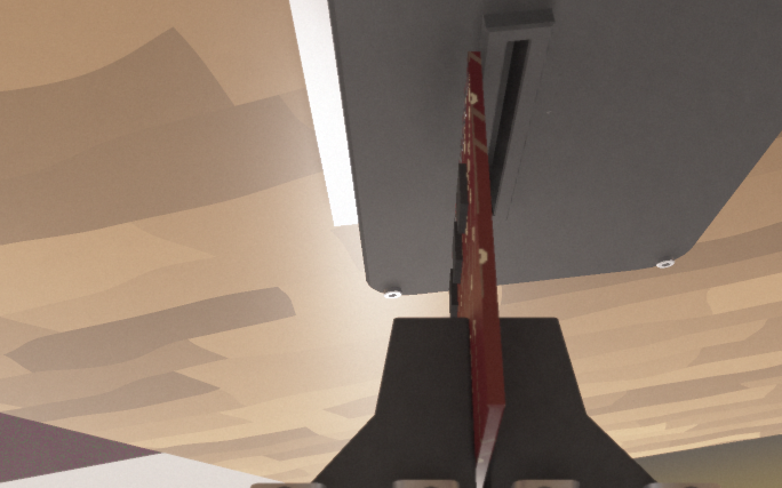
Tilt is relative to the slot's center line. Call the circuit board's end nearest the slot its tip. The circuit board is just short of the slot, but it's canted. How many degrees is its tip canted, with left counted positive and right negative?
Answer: -5°
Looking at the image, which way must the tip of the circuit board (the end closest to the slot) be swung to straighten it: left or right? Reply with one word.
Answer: left
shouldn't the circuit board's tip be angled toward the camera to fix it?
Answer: yes
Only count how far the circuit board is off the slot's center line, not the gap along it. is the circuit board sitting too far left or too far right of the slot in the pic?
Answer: too far left
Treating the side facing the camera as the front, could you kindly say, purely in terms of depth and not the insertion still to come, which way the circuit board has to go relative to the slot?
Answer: Toward the back
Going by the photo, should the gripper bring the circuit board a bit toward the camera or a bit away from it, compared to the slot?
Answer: A bit away from the camera, 1.1 mm.
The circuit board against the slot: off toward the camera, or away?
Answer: toward the camera
